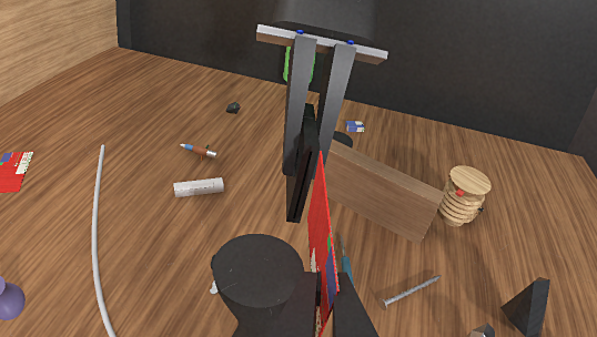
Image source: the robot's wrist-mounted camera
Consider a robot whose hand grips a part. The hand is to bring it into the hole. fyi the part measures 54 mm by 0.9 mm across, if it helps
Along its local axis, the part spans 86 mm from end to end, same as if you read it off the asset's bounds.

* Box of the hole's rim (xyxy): [293, 152, 312, 217]
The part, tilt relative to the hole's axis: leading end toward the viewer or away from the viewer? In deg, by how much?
Toward, 4.4 deg
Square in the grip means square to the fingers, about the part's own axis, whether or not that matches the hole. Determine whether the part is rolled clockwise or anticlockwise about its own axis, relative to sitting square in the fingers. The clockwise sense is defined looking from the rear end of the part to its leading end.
Clockwise
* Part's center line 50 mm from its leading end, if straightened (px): [321, 251]
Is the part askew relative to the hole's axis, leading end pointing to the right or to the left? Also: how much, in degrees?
Right, 0.8 deg
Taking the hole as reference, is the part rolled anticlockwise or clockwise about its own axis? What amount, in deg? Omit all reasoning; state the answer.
Anticlockwise, 4.7 deg
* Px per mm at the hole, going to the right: 1.6
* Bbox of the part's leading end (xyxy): [307, 152, 321, 216]
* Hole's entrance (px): [301, 187]
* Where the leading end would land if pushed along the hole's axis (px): [312, 177]
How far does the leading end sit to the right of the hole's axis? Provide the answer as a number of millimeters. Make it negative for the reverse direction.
7.1
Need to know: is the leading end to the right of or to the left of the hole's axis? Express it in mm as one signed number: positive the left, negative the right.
-7.1
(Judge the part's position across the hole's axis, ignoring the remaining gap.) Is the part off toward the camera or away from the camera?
toward the camera
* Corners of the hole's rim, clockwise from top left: [309, 152], [312, 152], [295, 217], [293, 217]
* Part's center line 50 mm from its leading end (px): [319, 256]
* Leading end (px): [313, 187]
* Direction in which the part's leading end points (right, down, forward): [-0.09, -0.48, 0.87]
